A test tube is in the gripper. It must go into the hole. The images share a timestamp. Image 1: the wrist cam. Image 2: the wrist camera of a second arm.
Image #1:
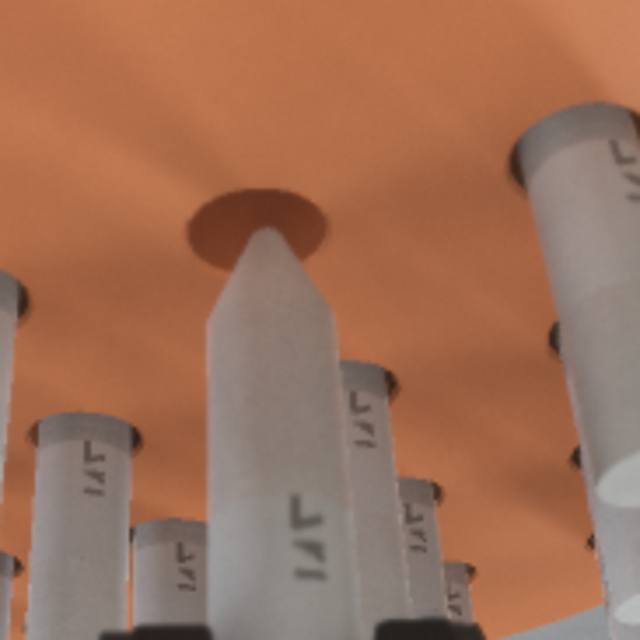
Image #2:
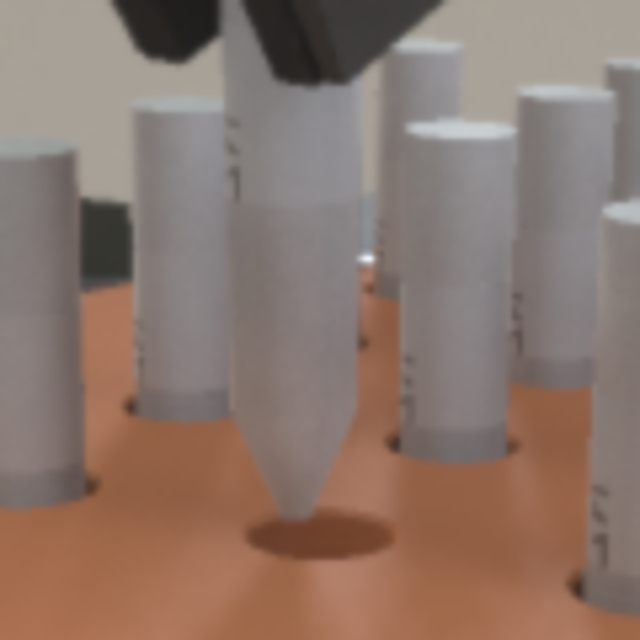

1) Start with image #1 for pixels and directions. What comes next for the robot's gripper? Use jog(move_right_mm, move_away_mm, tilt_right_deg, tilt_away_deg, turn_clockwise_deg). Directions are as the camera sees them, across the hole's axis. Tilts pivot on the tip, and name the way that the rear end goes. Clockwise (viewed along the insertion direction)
jog(-1.2, 3.5, 1, 2, 0)
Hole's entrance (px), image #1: (257, 237)
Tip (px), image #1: (266, 237)
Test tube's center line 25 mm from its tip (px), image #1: (275, 403)
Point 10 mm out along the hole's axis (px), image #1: (260, 299)
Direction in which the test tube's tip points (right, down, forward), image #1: [0.02, -0.67, 0.74]
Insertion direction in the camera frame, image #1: [0.00, -0.69, 0.72]
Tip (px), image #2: (295, 515)
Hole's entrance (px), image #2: (320, 532)
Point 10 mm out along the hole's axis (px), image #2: (321, 457)
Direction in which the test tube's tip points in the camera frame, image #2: [-0.02, 0.95, 0.32]
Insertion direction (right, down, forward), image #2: [-0.03, 0.96, 0.29]
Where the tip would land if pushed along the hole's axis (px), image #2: (295, 537)
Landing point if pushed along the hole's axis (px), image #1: (265, 219)

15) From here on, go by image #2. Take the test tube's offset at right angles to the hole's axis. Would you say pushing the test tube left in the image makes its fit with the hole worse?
Yes

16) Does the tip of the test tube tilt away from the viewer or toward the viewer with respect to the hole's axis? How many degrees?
Away, 2 degrees
